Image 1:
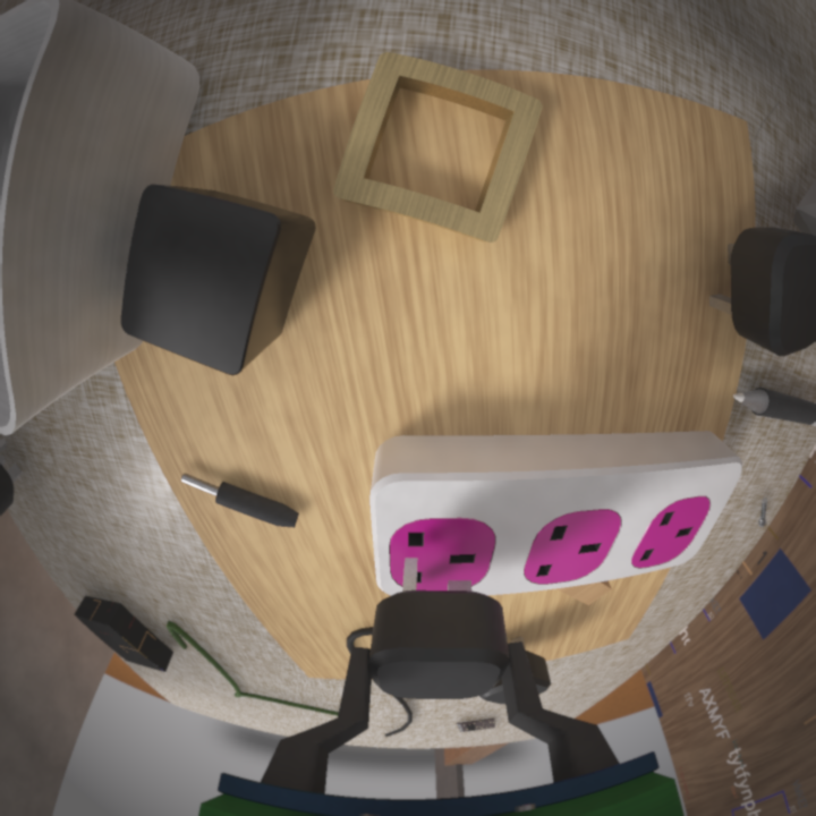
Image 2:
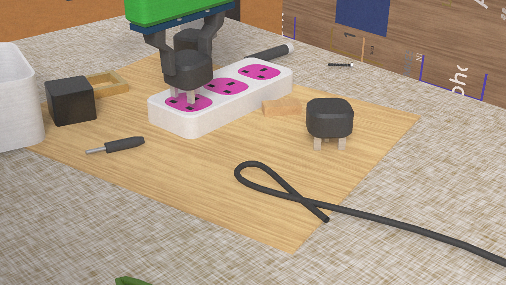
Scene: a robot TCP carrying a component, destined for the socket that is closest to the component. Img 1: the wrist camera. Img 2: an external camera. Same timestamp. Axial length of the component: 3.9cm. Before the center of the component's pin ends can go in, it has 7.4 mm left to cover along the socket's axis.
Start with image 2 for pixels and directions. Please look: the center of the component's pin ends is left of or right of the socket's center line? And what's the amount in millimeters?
right, 1.7 mm
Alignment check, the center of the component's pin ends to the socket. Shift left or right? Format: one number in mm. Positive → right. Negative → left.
-1.7
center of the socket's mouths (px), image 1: (441, 559)
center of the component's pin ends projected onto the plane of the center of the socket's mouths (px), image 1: (436, 566)
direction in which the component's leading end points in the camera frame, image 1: [0.05, -0.46, 0.89]
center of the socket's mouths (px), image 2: (188, 101)
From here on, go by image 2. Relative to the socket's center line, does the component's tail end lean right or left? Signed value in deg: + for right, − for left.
-2.2
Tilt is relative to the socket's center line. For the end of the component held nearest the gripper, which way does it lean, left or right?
left
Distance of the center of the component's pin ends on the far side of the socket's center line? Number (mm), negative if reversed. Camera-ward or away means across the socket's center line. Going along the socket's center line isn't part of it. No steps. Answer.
-4.0
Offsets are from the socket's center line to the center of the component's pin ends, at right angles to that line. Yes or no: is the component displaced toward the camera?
Yes
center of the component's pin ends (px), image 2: (190, 96)
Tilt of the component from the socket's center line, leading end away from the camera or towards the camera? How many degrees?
away, 2.2°
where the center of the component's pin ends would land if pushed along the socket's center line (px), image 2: (190, 103)
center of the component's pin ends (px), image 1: (438, 582)
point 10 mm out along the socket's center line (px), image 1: (443, 581)
